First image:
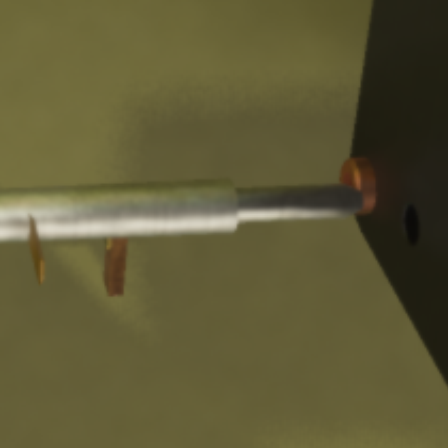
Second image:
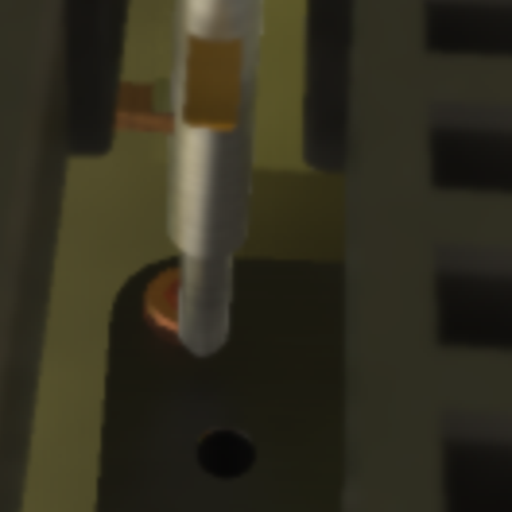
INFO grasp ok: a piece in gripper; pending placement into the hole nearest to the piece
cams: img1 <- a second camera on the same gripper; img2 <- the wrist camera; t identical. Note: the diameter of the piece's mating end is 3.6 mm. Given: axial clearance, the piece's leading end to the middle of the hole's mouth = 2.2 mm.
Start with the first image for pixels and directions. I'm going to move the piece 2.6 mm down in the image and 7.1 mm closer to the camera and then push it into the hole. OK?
Not yet. Tilt the piece's back end 2.4° farther from the camera, pivoting on its tip. Then make that move, and slide it straight in.
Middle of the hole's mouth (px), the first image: (410, 224)
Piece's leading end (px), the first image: (359, 199)
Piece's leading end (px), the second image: (202, 344)
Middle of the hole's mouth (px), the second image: (225, 452)
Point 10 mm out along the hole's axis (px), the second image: (228, 355)
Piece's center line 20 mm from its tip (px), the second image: (211, 152)
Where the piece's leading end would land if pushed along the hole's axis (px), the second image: (201, 365)
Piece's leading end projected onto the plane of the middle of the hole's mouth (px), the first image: (382, 199)

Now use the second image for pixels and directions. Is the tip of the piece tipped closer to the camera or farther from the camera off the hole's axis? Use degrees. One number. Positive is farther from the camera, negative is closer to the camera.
2.3

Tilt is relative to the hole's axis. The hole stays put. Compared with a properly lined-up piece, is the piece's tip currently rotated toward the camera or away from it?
The tip is rotated 2.3° away from the camera.
